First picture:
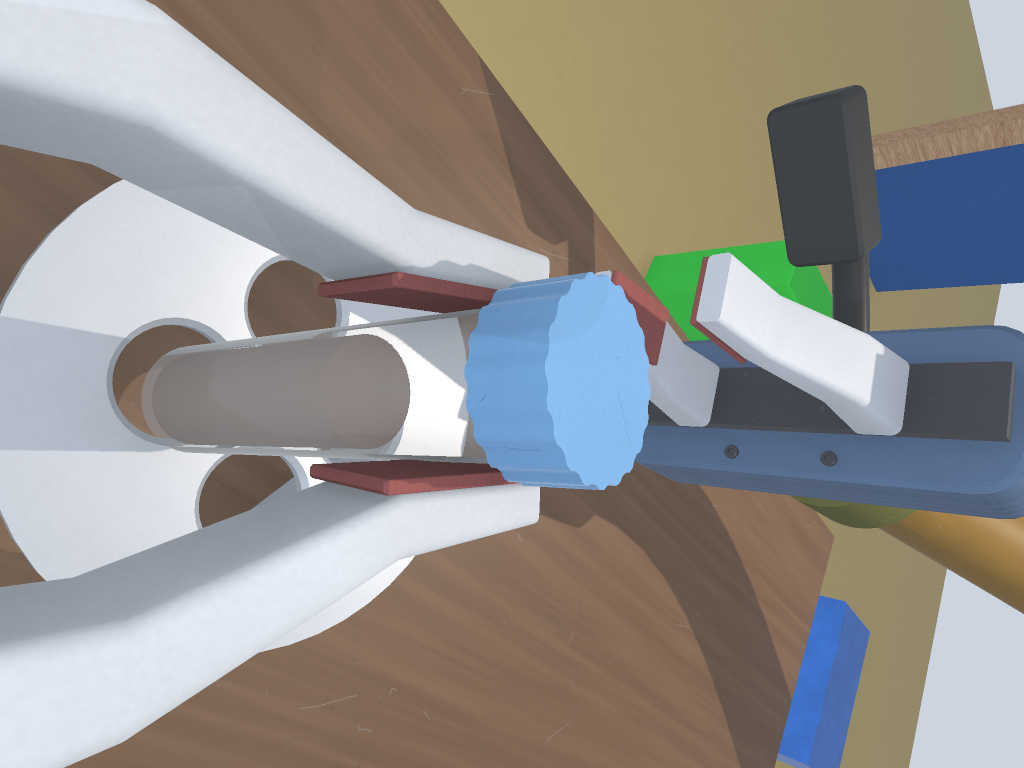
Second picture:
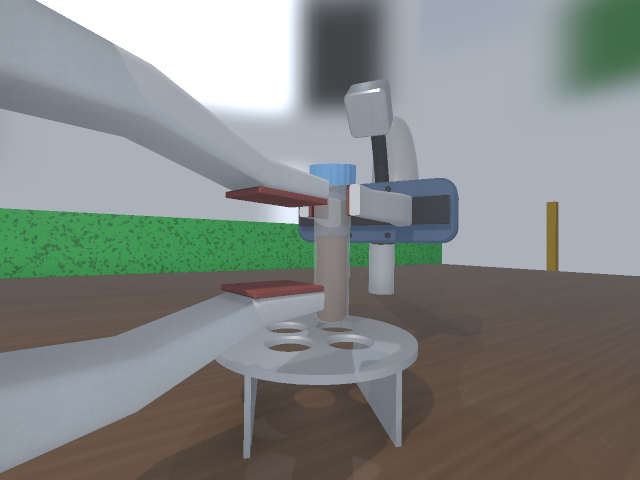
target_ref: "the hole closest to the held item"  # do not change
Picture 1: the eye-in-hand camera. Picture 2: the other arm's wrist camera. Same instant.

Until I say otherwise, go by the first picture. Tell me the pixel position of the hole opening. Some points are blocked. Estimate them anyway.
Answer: x=178, y=382

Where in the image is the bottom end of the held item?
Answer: x=192, y=399

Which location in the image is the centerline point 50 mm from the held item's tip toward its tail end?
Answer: x=347, y=392

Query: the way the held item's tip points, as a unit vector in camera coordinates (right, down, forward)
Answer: [-0.81, 0.04, 0.59]

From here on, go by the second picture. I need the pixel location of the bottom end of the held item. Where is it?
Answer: x=331, y=318

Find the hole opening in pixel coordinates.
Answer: x=336, y=326

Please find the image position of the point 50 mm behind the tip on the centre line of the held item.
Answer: x=332, y=245

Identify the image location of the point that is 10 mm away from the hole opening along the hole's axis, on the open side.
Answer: x=337, y=311

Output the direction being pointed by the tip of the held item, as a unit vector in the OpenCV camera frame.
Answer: [0.00, 0.99, 0.17]

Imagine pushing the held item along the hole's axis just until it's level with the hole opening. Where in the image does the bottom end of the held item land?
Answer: x=331, y=325

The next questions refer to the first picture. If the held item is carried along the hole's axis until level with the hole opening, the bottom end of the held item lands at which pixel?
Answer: x=183, y=398

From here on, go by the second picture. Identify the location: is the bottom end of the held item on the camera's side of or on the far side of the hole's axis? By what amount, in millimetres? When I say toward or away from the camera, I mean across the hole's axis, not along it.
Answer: Far side, 0.1 mm

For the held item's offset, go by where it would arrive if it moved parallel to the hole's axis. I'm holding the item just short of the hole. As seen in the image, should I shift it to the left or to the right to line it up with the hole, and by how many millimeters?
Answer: To the right, 3.9 mm

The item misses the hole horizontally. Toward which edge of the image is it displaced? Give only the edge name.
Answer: left

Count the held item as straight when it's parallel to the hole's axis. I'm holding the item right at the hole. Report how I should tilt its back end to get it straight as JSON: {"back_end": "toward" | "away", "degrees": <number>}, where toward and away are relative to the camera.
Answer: {"back_end": "away", "degrees": 10.4}

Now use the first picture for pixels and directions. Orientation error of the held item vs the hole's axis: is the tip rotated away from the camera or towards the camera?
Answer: Towards

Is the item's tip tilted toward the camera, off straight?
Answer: Yes.
